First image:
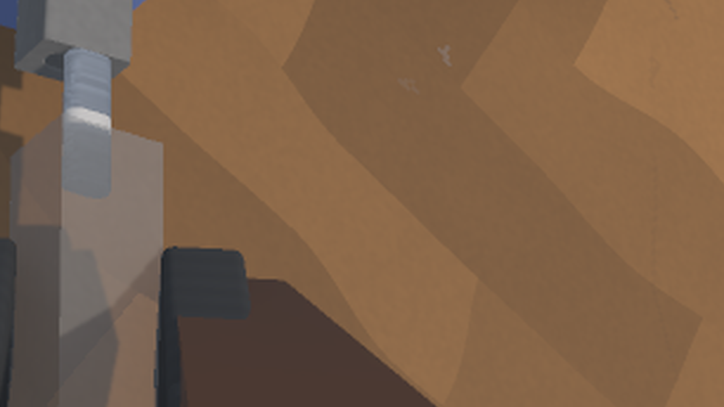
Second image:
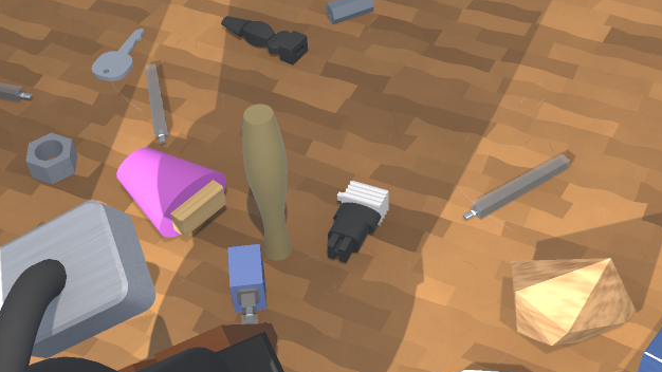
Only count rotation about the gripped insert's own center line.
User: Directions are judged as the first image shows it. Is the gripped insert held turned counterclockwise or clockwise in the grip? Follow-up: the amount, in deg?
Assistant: 30° clockwise

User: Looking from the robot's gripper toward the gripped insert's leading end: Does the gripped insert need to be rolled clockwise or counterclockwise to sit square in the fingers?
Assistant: Counterclockwise

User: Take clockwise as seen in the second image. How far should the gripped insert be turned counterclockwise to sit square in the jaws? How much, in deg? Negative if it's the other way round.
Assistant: 30
